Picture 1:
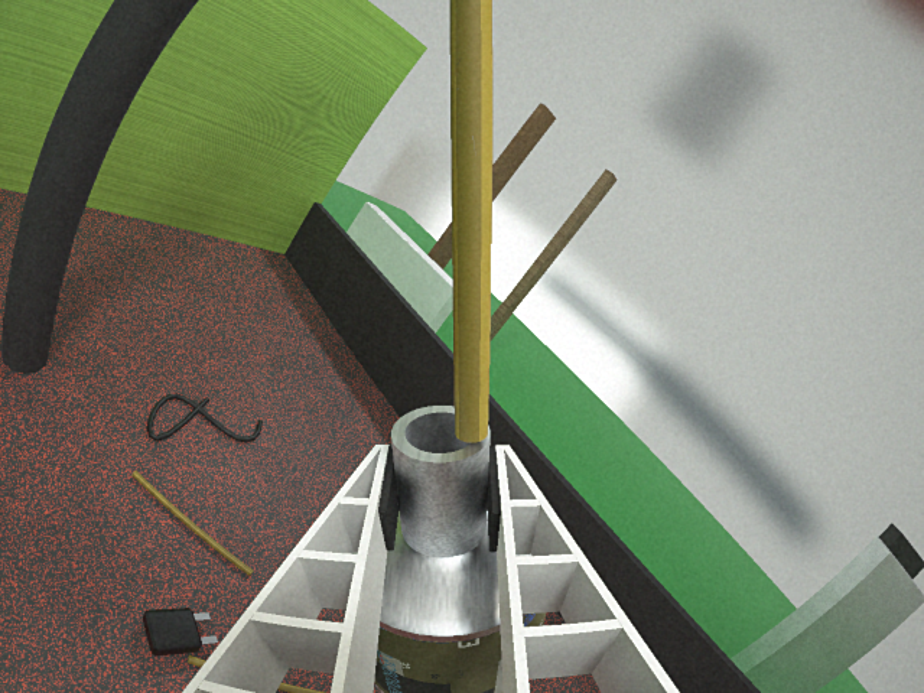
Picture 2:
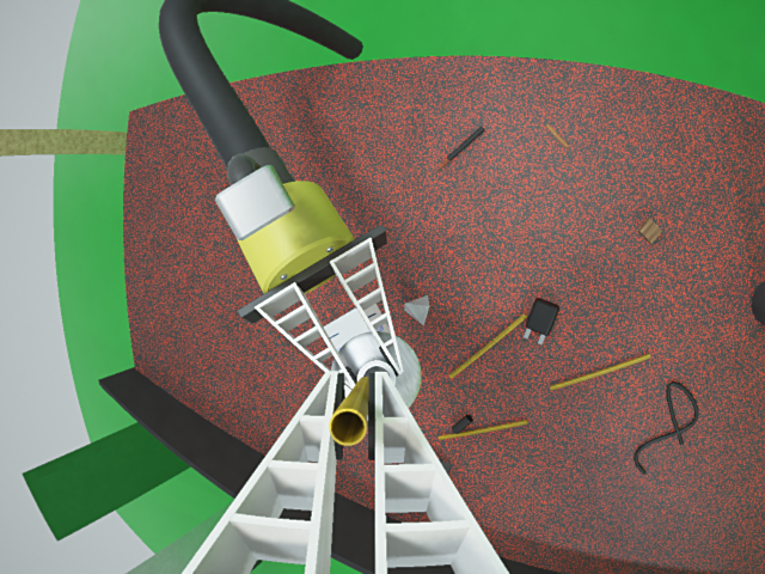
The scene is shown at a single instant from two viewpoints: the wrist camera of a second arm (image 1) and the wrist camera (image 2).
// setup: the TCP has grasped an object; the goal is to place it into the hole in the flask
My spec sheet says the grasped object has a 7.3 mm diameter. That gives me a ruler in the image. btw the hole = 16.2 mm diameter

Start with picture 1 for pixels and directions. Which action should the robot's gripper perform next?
Shift the object 6.8 mm to the left. Then push it straight in.
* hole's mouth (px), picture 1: [440, 431]
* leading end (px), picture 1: [471, 432]
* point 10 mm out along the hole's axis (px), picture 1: [439, 393]
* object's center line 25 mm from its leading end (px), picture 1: [471, 327]
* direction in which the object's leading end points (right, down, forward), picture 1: [0.01, 0.91, 0.42]
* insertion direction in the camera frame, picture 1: [0.00, 0.91, 0.42]
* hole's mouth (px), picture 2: [376, 379]
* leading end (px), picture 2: [364, 382]
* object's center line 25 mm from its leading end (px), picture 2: [363, 385]
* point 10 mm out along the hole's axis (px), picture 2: [376, 380]
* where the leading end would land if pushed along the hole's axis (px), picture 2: [364, 382]
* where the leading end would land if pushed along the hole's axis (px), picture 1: [471, 437]

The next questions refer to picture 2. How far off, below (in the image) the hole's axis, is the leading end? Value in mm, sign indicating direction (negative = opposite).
1.7

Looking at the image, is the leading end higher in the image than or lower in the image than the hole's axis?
lower
